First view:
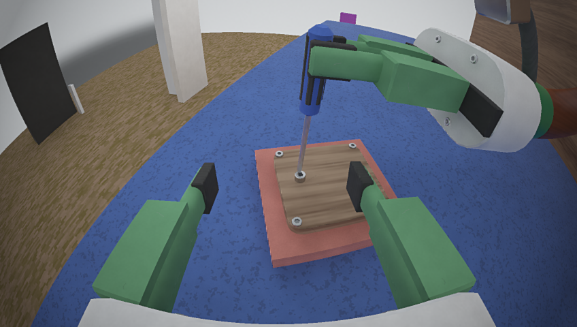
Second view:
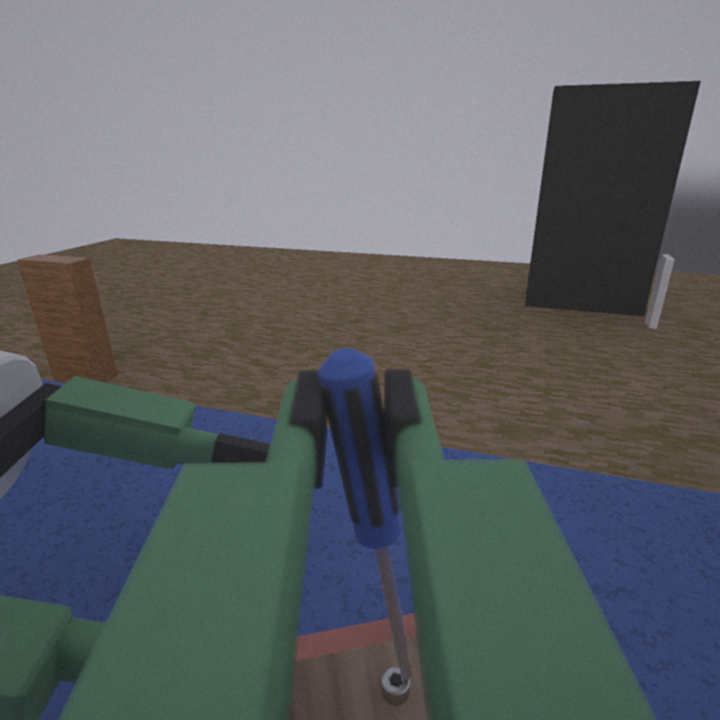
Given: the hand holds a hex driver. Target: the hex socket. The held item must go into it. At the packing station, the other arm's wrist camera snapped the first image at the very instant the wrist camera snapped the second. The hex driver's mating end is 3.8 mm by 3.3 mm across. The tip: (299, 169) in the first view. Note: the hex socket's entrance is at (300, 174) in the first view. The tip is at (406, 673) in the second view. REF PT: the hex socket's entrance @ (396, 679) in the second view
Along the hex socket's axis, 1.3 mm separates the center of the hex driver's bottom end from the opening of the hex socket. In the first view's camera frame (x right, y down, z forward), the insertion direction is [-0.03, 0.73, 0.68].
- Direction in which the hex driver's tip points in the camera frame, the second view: [0.15, 0.89, 0.44]
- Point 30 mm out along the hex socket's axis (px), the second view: (398, 608)
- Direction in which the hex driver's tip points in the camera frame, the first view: [-0.06, 0.62, 0.78]
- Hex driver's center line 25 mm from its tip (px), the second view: (395, 618)
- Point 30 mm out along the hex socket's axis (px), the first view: (303, 142)
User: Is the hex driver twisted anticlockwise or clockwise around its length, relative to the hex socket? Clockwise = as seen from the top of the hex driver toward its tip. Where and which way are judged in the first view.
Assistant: Clockwise
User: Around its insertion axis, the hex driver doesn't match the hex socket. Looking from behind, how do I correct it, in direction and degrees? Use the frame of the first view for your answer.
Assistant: Counter-clockwise by 10.7°
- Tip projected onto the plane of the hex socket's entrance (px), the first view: (299, 171)
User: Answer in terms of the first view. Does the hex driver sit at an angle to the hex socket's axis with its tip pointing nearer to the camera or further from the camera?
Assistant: Further
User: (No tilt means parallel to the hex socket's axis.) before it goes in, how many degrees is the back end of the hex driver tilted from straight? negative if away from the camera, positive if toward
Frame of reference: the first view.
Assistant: +8.4°
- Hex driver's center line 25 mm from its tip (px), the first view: (303, 147)
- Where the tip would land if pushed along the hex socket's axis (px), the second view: (406, 676)
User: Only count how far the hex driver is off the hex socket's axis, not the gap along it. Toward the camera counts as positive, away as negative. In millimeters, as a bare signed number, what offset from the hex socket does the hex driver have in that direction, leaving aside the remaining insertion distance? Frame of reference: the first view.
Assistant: -3.0
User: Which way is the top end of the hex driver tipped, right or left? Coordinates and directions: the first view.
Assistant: It's tipped right.
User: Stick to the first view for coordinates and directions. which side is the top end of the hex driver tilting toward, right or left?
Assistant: right
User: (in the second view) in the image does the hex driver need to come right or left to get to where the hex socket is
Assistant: left
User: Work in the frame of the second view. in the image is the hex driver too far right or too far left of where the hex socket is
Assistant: too far right
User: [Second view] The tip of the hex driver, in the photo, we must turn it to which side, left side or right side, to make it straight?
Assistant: left
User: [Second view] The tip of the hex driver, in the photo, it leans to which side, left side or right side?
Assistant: right
